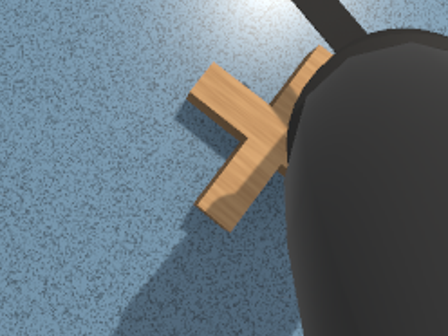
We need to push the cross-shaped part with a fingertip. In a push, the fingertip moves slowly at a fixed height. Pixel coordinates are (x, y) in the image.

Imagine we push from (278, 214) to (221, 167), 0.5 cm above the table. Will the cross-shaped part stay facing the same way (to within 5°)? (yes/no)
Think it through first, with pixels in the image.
In the image, it goes mostly left.
The center of mass is at (271, 137). Projected to the push's height, it's at (267, 138).
The push's line passes below the center of mass.
Pushing left, below the center of mass, turns it clockwise.
Answer: no
